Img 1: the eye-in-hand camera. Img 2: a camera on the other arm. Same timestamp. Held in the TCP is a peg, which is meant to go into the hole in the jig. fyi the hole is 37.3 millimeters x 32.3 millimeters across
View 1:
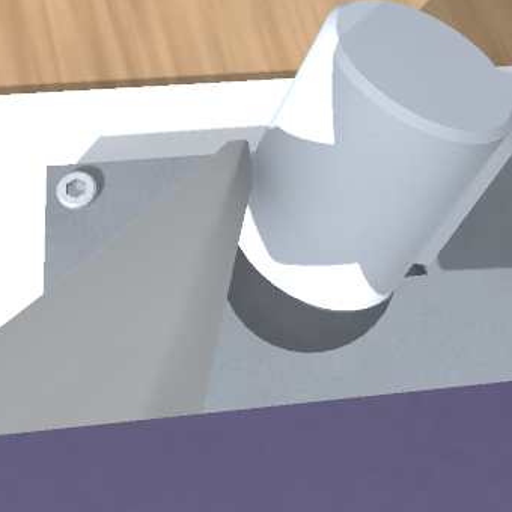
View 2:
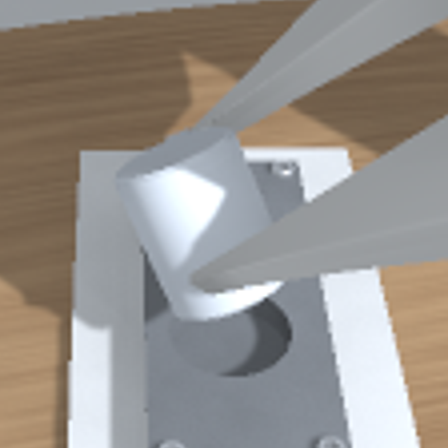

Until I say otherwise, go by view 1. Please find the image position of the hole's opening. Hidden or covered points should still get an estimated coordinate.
(310,261)
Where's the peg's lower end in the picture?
(315,237)
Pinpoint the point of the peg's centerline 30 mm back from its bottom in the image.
(397,107)
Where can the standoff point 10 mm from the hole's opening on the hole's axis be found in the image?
(315,245)
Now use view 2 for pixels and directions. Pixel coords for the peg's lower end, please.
(232,291)
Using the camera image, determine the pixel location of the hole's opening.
(230,330)
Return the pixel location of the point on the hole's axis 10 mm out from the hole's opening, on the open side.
(232,303)
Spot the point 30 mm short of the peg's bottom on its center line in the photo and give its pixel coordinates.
(186,185)
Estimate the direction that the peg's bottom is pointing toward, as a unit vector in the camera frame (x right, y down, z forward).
[0.37, 0.82, 0.43]
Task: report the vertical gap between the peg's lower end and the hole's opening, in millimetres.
15 mm
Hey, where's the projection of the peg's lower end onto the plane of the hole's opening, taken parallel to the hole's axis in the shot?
(230,331)
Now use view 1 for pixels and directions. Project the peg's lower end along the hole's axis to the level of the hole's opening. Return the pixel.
(308,261)
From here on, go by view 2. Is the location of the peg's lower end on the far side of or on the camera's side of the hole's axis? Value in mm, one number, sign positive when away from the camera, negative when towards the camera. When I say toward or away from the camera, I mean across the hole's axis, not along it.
0
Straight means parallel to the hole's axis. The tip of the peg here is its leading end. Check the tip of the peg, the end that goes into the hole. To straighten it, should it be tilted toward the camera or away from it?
Away from it
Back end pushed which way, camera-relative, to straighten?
Toward the camera.
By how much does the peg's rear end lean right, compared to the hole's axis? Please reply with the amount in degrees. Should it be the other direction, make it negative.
-25
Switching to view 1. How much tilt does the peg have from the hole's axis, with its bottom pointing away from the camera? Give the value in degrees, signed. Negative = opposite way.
-31
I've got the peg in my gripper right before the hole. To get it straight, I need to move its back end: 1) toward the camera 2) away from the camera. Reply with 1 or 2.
1
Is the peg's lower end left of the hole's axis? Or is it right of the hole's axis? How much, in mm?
0 mm
